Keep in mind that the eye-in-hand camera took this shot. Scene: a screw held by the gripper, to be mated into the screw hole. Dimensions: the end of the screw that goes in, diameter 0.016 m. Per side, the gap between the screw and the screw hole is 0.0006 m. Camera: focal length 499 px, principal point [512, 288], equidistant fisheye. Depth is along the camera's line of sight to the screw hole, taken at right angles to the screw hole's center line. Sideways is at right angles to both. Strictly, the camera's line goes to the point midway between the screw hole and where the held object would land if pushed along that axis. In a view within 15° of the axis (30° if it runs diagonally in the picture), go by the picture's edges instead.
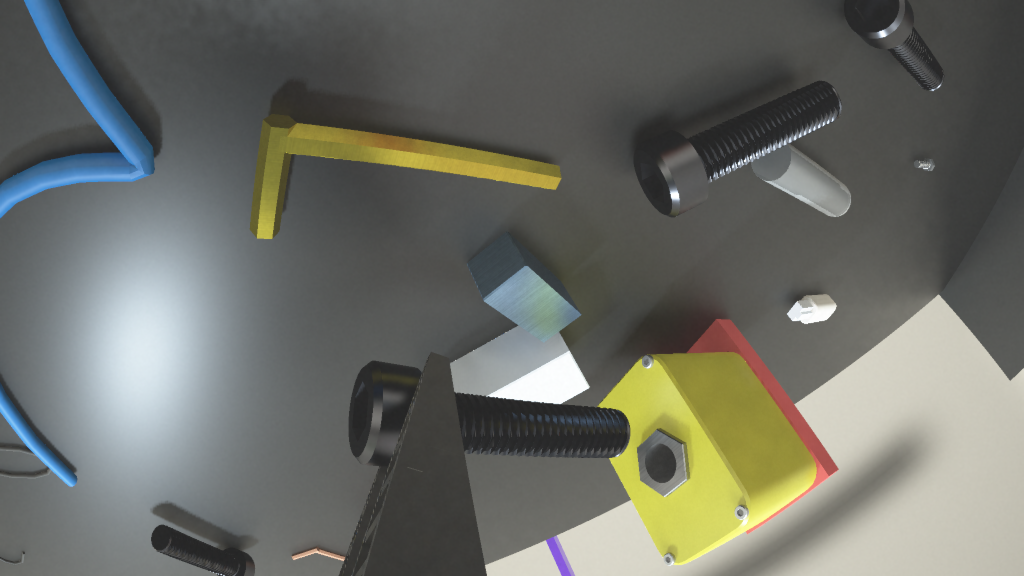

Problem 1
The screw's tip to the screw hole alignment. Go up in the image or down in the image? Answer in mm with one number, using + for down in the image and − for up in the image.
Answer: 14.3

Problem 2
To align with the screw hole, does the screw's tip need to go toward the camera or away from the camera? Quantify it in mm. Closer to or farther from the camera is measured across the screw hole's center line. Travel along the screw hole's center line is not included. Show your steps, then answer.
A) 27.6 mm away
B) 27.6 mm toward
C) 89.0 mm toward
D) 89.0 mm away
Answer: Tip at [614, 433], screw hole at [660, 463]
Gap along the axis ≈ 51.2 mm
Pushed straight in, it lands at [705, 416]
Its miss has a component of 54.0 px toward the camera
Scale that way ≈ 1.96 px/mm
Offset = 54.0 / 1.96 = 27.6 mm
Answer: A

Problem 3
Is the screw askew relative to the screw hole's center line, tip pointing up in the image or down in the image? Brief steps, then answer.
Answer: Tip at [614, 433]
50 mm back along its center line: [471, 424]
If it were straight, that would be at [473, 452]
The difference has a component of 28.7 px up in the image
At about 3.86 px/mm, that's 28.7 / 3.86 = 7.4 mm
Its back end leans asin(7.4 / 50) = 9° that way, so its tip points down in the image
Answer: down

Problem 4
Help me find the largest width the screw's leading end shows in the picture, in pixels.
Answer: 46 px

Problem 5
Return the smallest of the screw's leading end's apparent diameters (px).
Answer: 32 px

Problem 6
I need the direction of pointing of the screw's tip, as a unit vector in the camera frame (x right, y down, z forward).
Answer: [0.84, 0.21, 0.49]

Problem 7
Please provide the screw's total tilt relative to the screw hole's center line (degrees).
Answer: 9°
